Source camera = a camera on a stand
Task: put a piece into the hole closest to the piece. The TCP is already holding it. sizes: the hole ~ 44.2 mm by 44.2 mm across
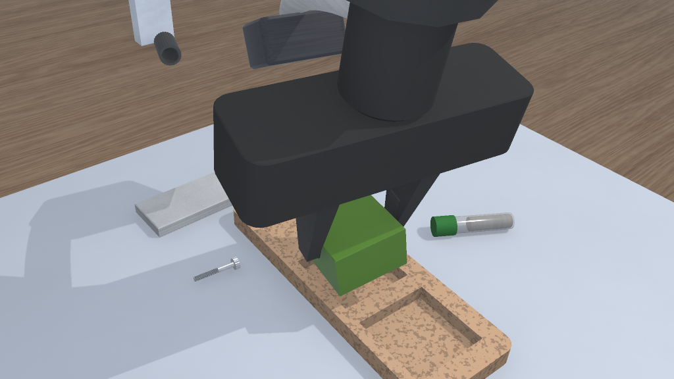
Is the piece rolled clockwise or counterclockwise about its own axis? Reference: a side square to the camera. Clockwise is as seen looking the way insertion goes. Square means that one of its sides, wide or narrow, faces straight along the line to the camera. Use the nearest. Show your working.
Across its bottom, its midline runs from (321, 272) to (385, 242)
Square to the camera, that would run from (317, 261) to (391, 252)
So it's rolled about 26° counterclockwise
So: counterclockwise
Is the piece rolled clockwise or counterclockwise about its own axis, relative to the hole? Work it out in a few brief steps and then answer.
Across its bottom, its midline runs from (321, 272) to (385, 242)
Matched to the hole, that would run from (324, 275) to (382, 239)
So it's rolled about 8° clockwise
So: clockwise
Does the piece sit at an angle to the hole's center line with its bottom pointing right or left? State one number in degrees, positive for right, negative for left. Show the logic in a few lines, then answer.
Bottom at (354, 257)
20 mm back along its center line: (351, 229)
If it were straight, that would be at (356, 228)
The difference has a component of 5.3 px left
At about 1.94 px/mm, that's 5.3 / 1.94 = 2.7 mm
Its top leans asin(2.7 / 20) = 8° that way, so its bottom points right
So: +8
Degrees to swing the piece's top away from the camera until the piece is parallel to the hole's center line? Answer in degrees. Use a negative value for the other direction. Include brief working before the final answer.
If it were straight, the piece would be seen about 47° from end-on
It's seen about 45° from end-on
Its top leans 47 - 45 = 2° toward the camera, so its bottom points away from the camera
So: +2
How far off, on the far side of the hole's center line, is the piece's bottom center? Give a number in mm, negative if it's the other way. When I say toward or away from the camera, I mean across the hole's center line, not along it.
-8.8
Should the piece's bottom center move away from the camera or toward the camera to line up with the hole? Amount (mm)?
away, 8.8 mm
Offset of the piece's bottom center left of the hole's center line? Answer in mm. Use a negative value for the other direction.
-0.6
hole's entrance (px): (352, 268)
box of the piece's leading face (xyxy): [304, 222, 406, 296]
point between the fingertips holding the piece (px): (351, 239)
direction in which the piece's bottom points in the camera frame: [0.10, 0.77, 0.63]
